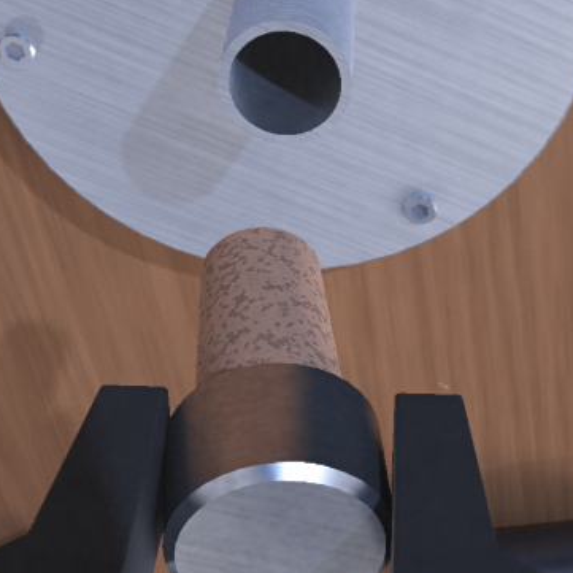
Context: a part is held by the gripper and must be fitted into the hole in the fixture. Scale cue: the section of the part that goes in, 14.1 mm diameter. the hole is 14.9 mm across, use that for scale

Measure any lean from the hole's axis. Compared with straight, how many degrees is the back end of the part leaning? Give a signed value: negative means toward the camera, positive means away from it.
+2.9°
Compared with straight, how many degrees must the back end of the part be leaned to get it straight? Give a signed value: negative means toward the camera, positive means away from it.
-2.9°
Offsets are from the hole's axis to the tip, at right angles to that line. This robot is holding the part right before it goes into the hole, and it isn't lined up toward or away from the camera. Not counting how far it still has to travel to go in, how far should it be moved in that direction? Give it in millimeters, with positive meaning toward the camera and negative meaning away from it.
+1.7 mm
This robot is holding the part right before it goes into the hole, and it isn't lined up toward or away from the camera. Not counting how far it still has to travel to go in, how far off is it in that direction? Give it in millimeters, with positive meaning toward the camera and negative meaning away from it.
-1.7 mm
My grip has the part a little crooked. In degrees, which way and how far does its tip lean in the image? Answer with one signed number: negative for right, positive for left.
6.8°
